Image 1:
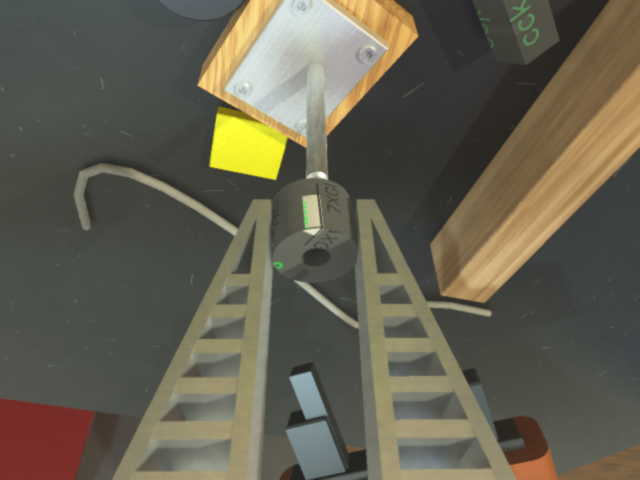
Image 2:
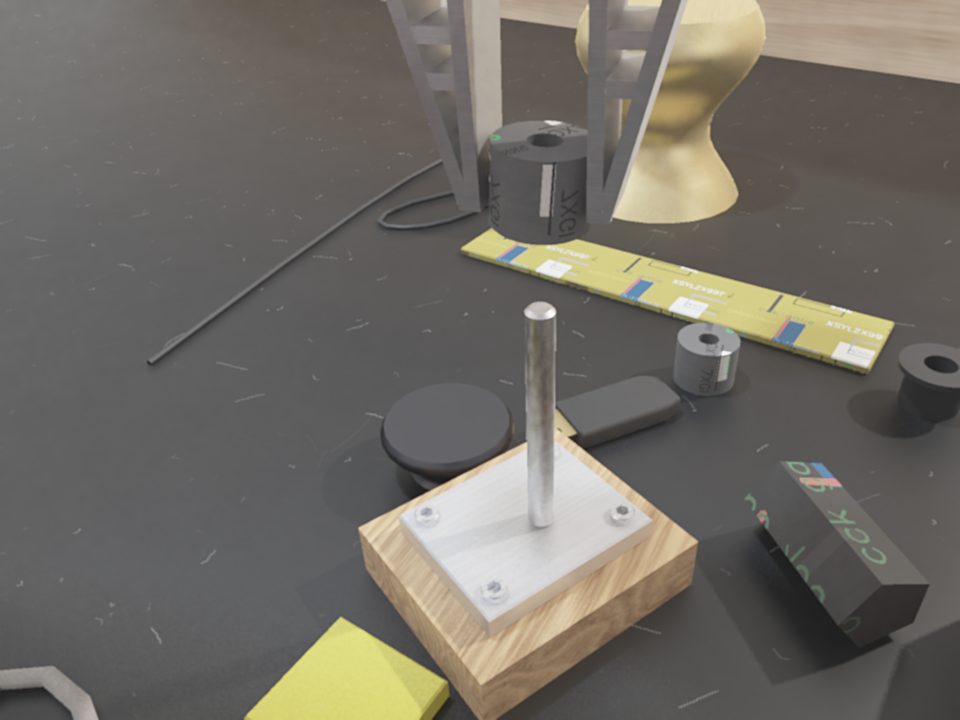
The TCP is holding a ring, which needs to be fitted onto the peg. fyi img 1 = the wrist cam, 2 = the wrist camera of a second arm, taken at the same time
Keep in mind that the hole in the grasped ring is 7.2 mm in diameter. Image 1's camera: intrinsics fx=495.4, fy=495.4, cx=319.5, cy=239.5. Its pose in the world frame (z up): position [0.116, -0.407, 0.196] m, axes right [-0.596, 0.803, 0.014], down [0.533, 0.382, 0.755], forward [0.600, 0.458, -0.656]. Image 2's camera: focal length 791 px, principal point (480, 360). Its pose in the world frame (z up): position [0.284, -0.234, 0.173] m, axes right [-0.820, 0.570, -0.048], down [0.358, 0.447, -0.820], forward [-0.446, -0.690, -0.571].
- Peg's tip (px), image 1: (317, 182)
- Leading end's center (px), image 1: (311, 206)
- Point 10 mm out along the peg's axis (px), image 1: (317, 206)
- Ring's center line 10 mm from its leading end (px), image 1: (314, 235)
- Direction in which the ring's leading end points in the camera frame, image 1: [-0.08, -0.76, 0.65]
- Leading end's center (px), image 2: (539, 221)
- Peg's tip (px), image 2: (539, 307)
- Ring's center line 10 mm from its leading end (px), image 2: (542, 175)
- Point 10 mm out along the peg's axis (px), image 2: (539, 265)
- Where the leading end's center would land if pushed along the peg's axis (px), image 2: (539, 292)
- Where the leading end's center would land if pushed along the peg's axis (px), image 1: (311, 165)

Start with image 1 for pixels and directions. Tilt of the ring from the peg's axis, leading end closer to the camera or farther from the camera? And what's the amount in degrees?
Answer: 1 degree closer

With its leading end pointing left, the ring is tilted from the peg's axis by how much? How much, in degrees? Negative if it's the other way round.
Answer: 4

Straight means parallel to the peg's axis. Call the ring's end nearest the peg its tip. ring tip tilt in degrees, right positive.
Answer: -4

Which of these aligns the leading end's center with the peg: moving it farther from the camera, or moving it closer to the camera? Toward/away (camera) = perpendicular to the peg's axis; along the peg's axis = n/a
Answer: Farther

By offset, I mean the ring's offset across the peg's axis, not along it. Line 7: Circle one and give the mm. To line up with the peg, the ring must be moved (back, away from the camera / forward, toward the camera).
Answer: Back, away from the camera, 6.4 mm

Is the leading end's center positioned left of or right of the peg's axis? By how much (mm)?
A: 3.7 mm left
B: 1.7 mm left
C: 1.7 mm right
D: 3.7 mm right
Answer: B

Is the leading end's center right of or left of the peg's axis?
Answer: Left
